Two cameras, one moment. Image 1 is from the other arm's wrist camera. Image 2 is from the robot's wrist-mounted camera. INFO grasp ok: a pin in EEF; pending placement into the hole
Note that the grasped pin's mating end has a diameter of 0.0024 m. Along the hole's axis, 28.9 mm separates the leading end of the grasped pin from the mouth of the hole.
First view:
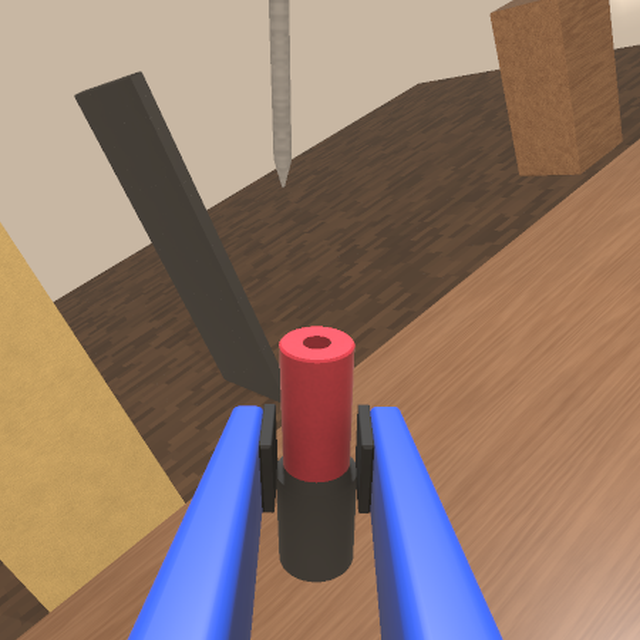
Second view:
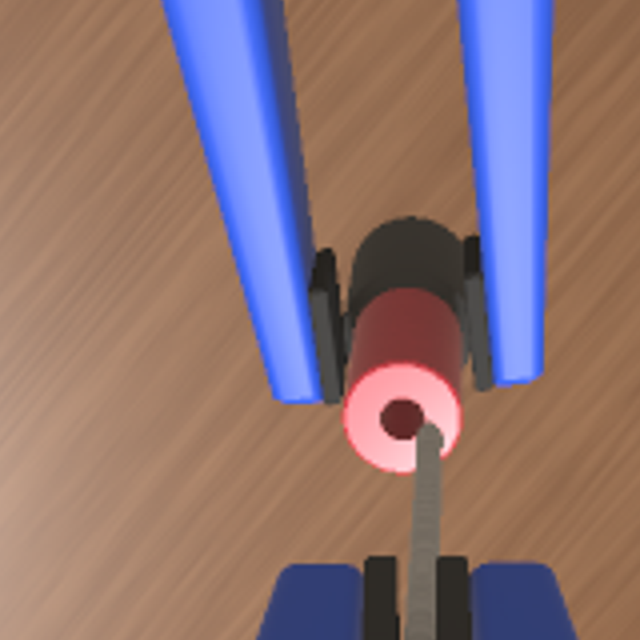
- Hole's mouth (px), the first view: (316, 342)
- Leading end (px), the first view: (283, 186)
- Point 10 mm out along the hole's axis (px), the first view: (317, 287)
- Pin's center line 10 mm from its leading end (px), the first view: (281, 104)
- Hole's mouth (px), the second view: (402, 419)
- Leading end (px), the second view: (430, 422)
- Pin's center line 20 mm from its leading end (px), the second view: (426, 508)
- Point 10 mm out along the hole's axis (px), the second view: (400, 455)
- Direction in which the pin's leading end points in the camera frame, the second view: [-0.01, -0.46, 0.89]
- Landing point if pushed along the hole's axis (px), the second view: (434, 321)
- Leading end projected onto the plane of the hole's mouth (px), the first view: (288, 373)

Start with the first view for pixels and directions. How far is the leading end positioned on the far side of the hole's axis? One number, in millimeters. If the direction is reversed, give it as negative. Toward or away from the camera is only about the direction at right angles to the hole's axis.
-10.6

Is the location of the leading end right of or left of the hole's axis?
Left
